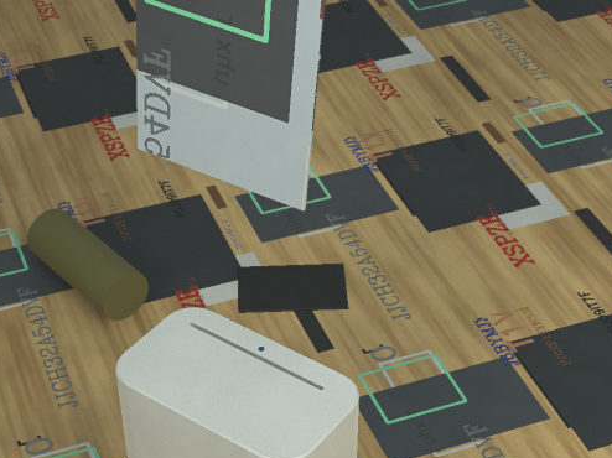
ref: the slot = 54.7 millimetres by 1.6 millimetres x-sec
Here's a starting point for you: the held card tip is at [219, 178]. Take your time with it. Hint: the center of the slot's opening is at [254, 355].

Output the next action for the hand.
Tilt the held card's tail end 4 degrees left, pivoting on its tip. Twist it 8 degrees clockwise, as seen from its tail end. Move the held card 8.1 mm right and 9.5 mm to the far side. Then guide it straight in.
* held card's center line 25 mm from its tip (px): [222, 104]
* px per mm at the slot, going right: 3.1
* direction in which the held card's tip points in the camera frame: [-0.06, 0.71, 0.70]
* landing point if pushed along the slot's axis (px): [230, 376]
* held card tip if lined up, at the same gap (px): [247, 158]
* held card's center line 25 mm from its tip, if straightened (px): [215, 103]
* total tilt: 5 degrees
